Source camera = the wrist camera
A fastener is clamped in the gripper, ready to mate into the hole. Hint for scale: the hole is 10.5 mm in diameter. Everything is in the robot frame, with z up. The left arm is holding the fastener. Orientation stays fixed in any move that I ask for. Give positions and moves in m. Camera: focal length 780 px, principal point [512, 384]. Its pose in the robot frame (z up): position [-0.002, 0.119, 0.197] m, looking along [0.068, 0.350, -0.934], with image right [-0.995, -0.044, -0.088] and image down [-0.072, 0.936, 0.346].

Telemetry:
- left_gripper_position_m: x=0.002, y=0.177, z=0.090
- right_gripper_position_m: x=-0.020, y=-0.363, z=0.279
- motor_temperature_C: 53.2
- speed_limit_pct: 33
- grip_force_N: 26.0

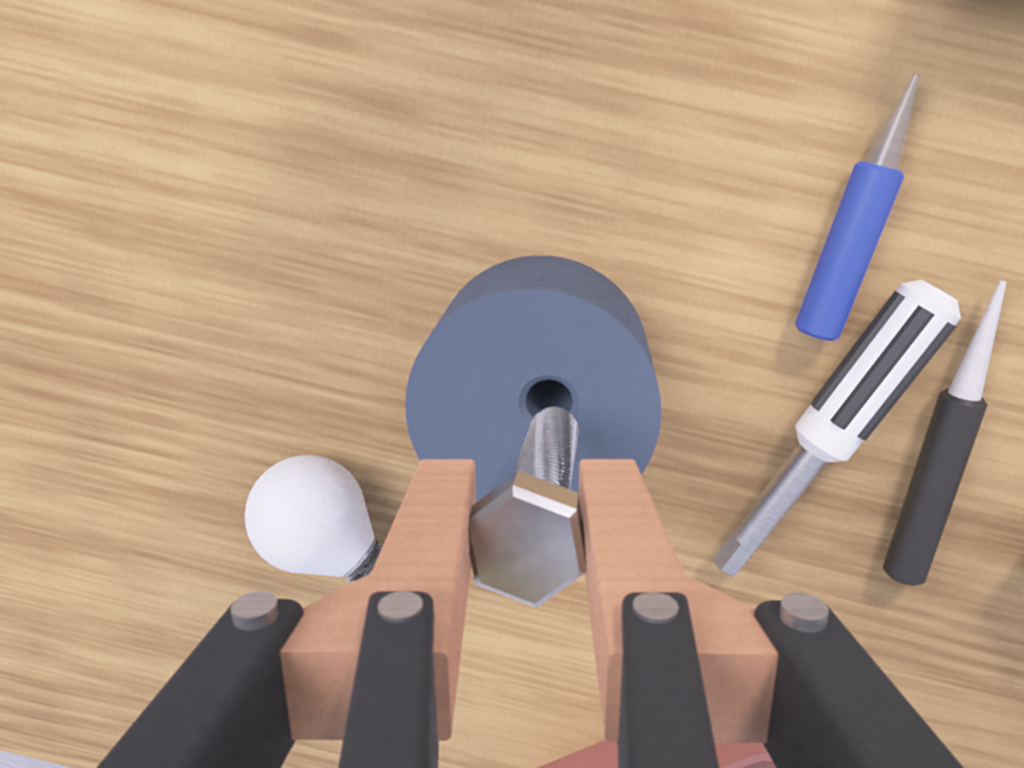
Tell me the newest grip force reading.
26.0 N
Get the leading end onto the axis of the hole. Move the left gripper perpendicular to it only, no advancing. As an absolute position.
x=0.004, y=0.176, z=0.090
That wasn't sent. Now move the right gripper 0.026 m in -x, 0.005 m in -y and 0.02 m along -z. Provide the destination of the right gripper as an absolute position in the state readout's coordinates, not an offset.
x=-0.046, y=-0.368, z=0.259
